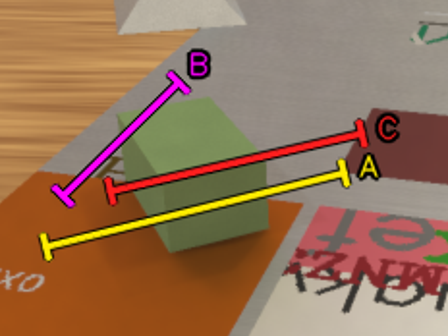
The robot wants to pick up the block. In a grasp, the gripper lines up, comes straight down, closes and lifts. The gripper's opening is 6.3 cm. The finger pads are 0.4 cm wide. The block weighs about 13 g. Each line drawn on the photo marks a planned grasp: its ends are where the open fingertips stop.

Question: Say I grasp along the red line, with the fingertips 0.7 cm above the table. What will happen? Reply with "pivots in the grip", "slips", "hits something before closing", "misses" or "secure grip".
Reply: secure grip
